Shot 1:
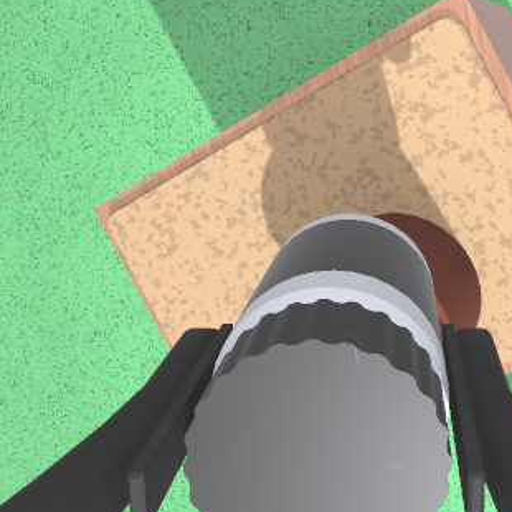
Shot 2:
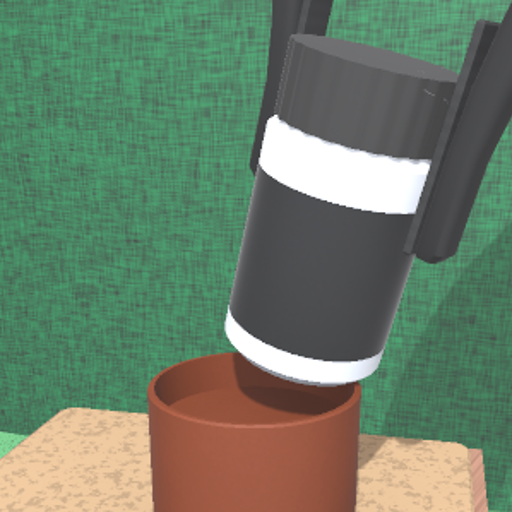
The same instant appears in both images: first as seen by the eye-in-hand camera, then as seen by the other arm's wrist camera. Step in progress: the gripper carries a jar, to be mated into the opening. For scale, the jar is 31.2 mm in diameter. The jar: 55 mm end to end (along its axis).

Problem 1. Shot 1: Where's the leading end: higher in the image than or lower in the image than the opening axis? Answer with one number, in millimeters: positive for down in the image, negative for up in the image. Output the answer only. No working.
-13.1
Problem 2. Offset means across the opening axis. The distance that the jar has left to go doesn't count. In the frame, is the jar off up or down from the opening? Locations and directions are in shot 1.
up
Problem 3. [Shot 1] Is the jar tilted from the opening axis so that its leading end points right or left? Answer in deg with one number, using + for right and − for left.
-16
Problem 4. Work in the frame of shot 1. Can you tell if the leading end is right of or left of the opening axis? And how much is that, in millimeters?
Right, 0.2 mm
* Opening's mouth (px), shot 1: (356, 347)
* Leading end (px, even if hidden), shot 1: (350, 291)
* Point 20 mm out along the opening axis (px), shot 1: (318, 396)
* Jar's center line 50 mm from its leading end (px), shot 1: (322, 440)
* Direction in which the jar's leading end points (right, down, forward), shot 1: [0.00, -0.17, 0.99]
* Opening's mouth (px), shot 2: (254, 383)
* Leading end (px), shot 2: (300, 348)
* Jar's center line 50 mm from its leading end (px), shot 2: (370, 89)
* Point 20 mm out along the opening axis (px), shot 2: (254, 278)
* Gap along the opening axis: 3.9 mm
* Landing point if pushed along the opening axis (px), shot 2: (300, 367)
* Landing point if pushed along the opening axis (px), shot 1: (357, 284)
